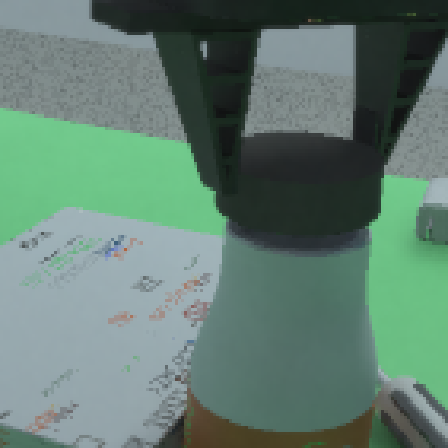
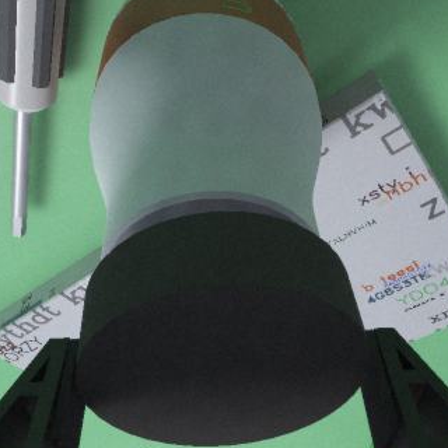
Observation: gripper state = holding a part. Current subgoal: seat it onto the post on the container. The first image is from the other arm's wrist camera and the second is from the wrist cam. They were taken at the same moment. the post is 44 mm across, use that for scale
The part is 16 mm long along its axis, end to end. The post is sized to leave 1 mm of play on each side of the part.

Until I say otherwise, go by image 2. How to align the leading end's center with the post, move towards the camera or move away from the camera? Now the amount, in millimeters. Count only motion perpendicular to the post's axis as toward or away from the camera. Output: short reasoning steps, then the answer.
Image 2: leading end at (218, 309), post at (213, 282)
Image 1: leading end at (297, 205), post at (298, 226)
Let g be the gap along the axis, d the offset away from image 2's camera, and s the offset to the right in image 2
s ≈ 0.7 mm
In image 2 it looks 5.2 mm out along the axis: 0.75 g + 0.67 d = 5.2
In image 1 it looks -0.8 mm across the axis (right is positive): -0.64 d - 0.77 s = -0.8
Solving: g = 6.6 mm, d = 0.4 mm
Answer: towards, 0.4 mm
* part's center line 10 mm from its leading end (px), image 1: (300, 174)
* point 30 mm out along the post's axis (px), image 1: (307, 130)
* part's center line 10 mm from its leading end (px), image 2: (222, 353)
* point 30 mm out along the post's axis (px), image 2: (220, 423)
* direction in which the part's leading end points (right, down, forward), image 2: [-0.07, -0.74, 0.67]
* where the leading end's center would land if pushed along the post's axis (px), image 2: (217, 283)
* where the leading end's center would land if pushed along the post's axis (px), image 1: (295, 226)
